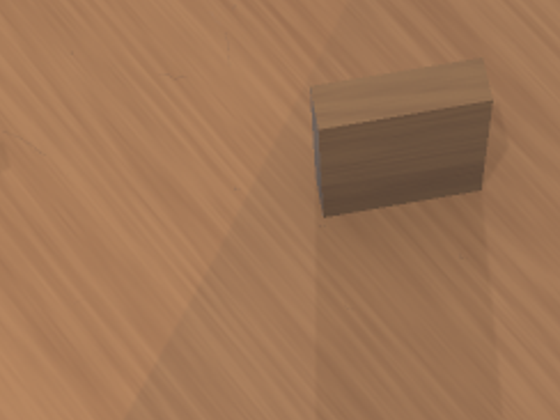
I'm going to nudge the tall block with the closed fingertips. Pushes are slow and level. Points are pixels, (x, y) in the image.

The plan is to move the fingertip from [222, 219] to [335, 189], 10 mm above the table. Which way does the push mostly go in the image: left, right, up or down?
right

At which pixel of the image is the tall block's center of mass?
[399, 140]

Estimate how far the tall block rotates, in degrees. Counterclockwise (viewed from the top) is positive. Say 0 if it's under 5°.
0
